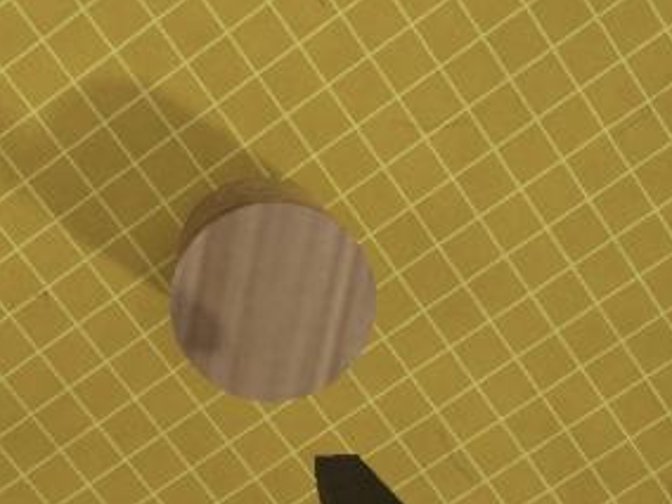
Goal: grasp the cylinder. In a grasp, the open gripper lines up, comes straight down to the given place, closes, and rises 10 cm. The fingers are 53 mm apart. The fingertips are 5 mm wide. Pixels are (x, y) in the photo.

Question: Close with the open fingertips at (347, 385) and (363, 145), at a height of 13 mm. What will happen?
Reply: It slips out as the fingers close.
